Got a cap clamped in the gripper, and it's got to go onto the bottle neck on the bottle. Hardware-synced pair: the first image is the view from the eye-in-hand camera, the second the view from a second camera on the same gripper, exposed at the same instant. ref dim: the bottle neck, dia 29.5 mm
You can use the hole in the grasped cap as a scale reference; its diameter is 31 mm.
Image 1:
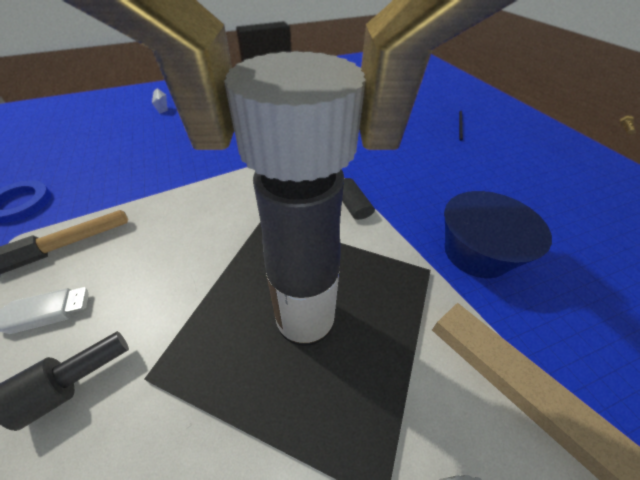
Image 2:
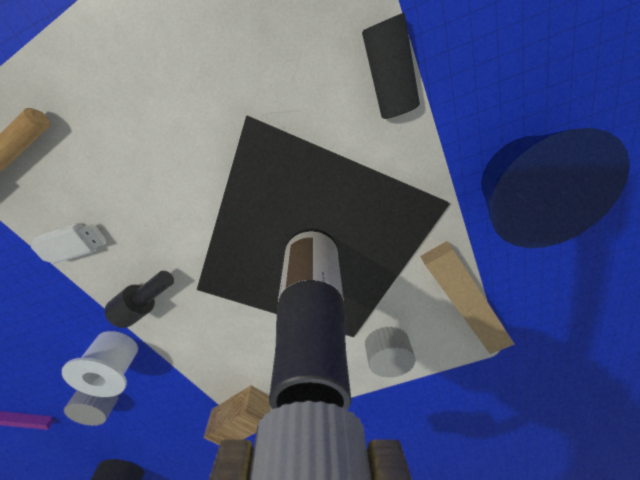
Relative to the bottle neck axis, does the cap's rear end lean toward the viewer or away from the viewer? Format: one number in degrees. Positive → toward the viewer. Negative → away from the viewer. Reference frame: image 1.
0
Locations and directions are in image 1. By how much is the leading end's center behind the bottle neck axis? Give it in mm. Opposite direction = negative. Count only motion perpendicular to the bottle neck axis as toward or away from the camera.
0.6
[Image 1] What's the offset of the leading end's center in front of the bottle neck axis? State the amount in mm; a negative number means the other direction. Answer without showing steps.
-0.6
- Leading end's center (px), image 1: [297, 145]
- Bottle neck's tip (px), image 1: [298, 174]
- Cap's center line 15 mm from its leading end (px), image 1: [296, 93]
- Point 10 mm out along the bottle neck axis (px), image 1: [297, 147]
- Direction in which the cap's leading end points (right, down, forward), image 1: [0.00, 0.66, 0.75]
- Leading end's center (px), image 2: [310, 432]
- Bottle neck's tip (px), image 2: [310, 402]
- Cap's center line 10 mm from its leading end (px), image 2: [310, 468]
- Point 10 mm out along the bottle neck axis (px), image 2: [309, 432]
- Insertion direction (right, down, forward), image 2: [0.01, -0.52, 0.85]
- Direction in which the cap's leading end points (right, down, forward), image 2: [0.00, -0.51, 0.86]
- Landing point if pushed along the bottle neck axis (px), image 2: [310, 401]
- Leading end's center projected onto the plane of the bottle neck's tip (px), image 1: [299, 173]
